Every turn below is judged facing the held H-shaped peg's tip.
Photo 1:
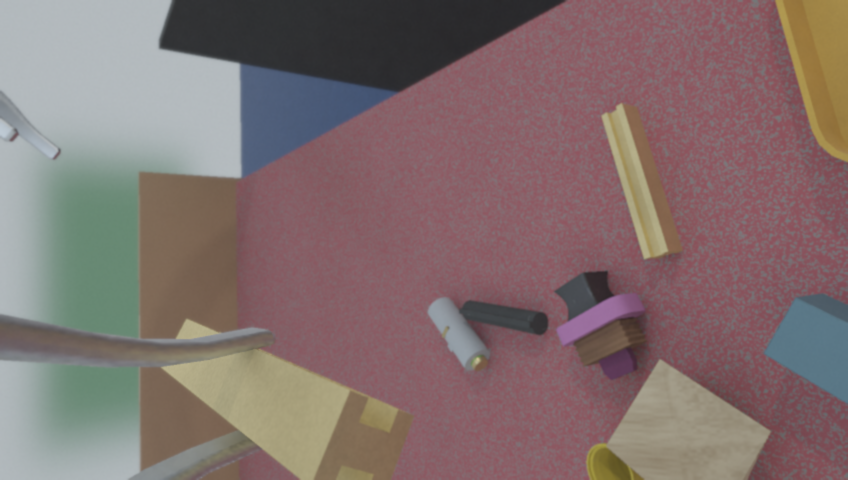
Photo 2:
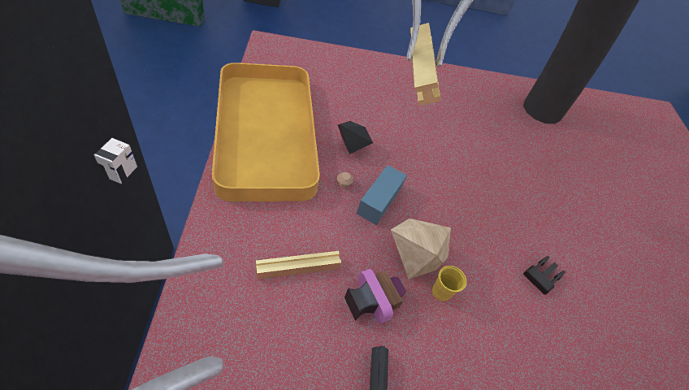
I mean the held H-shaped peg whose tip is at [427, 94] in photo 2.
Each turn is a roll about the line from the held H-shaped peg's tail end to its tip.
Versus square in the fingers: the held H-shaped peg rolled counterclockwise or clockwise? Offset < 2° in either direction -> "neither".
Counterclockwise
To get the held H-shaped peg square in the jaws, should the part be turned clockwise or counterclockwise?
Clockwise
